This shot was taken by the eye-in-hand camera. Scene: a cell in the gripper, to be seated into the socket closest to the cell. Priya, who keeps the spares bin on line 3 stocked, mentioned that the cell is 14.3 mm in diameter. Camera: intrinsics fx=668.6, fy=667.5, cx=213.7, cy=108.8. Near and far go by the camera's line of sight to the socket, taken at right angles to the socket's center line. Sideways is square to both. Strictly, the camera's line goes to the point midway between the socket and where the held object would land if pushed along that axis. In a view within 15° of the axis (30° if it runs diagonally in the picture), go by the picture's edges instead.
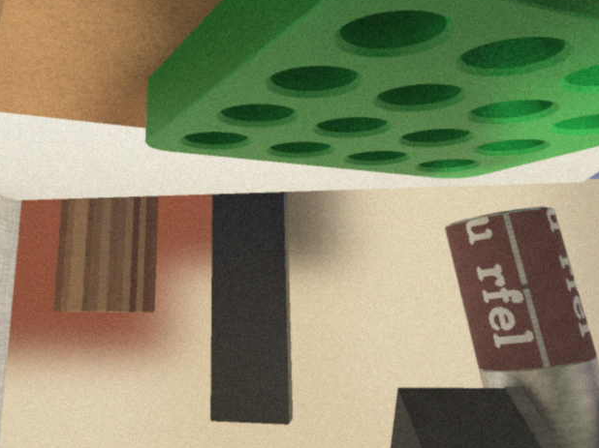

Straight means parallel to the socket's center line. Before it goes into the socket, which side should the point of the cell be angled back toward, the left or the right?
It should be angled back toward the right.
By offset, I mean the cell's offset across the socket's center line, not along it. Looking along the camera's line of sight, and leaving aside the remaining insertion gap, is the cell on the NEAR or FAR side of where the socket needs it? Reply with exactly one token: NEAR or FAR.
NEAR
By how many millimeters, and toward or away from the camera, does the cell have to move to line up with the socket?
6.0 mm away from the camera.
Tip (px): (497, 216)
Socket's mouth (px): (512, 58)
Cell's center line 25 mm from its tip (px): (549, 411)
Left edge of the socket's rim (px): (461, 64)
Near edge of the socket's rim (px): (511, 41)
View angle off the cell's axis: 85.4°
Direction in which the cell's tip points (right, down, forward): [-0.14, -0.94, 0.30]
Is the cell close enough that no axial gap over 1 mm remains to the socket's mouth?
No
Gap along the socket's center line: 24.9 mm
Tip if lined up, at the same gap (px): (533, 220)
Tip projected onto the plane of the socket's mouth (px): (477, 49)
